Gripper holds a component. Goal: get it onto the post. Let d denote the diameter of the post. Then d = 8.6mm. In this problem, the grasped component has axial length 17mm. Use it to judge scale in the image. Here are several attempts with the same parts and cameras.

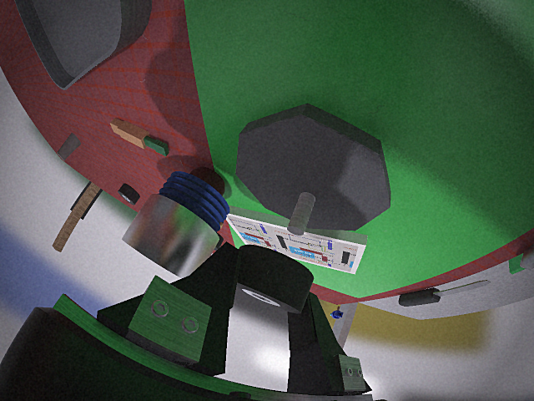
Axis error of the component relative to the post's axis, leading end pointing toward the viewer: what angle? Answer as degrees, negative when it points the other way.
-1.8

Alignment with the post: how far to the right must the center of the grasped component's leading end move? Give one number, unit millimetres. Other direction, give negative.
2.5

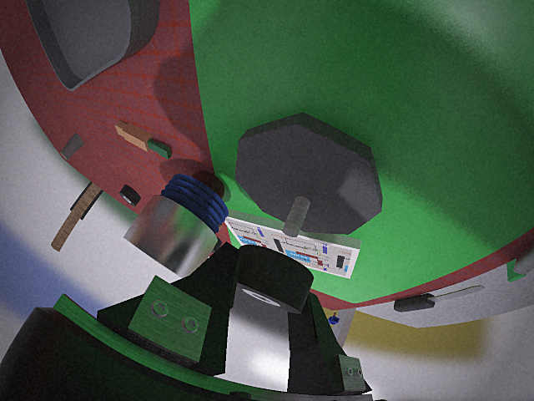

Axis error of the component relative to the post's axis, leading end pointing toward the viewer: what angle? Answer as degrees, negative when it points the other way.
0.0

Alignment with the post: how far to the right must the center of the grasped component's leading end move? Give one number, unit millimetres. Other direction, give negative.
0.0

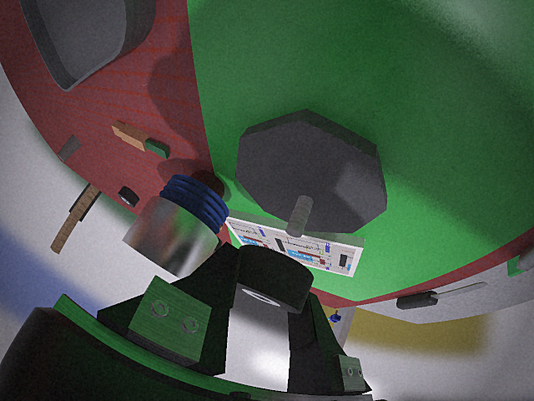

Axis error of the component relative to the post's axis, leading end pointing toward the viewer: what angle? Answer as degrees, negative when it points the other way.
-0.5

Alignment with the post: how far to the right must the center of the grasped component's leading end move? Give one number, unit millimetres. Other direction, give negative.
2.0

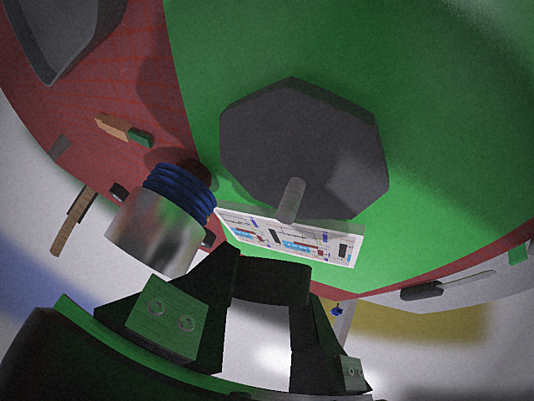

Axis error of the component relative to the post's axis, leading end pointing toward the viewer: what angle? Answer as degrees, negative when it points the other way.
8.9

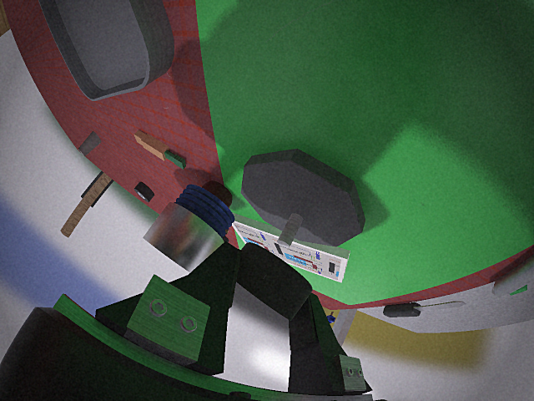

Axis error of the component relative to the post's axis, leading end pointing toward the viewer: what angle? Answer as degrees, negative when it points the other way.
4.6

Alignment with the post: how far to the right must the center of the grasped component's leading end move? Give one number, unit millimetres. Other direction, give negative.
-3.8
